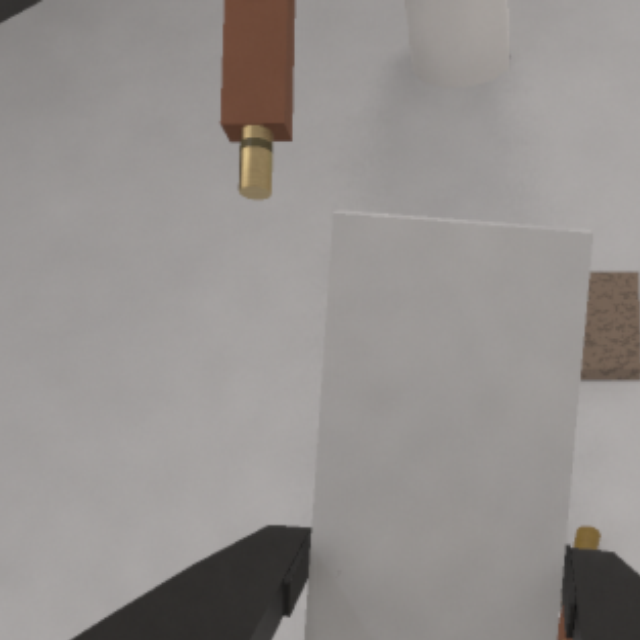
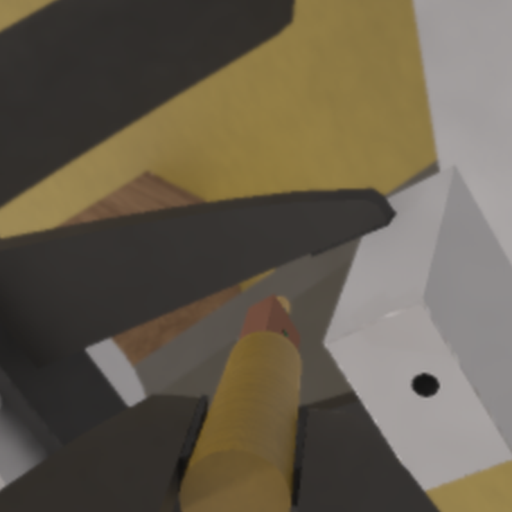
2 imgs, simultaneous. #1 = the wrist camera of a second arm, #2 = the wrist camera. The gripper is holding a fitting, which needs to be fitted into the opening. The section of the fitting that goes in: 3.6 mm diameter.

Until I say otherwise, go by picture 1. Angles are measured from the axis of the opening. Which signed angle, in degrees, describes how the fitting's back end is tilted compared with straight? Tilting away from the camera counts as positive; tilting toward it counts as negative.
+14°
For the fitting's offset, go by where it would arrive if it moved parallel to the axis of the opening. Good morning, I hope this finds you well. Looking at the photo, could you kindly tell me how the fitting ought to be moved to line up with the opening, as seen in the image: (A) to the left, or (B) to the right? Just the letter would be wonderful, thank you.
B
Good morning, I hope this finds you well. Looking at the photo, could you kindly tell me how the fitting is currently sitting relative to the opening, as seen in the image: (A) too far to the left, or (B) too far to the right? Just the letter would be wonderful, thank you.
A
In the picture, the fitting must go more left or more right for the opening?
More right
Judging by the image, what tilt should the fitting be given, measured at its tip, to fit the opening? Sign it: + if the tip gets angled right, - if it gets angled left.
-3°
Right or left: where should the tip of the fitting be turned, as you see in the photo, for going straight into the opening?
left
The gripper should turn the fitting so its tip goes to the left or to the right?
So the tip goes to the left.
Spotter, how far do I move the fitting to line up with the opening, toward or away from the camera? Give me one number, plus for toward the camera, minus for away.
-9 mm
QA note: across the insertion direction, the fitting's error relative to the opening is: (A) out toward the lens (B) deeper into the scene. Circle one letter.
A
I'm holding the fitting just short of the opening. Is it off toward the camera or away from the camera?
It's off toward the camera.
